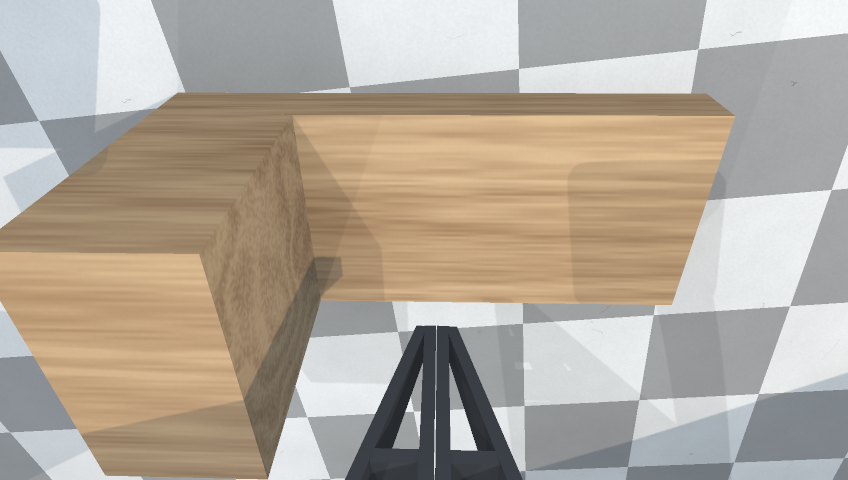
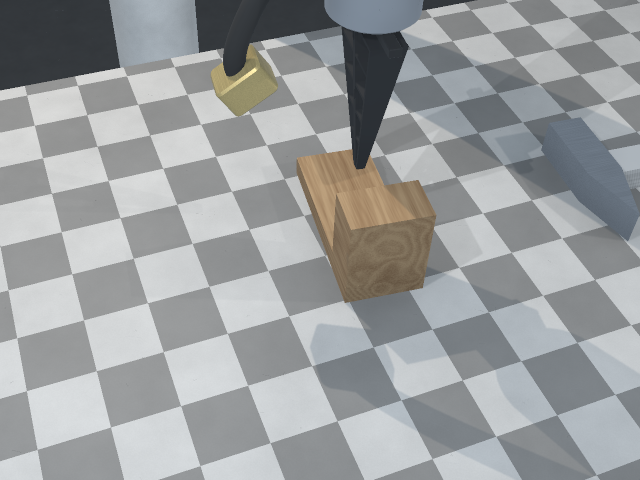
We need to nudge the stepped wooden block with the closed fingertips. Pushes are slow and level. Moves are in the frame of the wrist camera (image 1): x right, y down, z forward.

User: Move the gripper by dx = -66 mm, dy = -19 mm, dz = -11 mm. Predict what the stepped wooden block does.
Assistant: It slides, and turns counterclockwise by about 5° (seen from above).

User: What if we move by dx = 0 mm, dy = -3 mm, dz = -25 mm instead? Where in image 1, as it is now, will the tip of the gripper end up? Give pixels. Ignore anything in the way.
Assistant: (440, 350)

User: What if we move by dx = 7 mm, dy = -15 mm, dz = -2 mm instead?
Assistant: (473, 264)

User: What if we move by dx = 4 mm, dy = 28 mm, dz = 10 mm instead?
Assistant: (455, 458)

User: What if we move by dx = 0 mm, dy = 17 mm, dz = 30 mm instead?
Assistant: (432, 380)
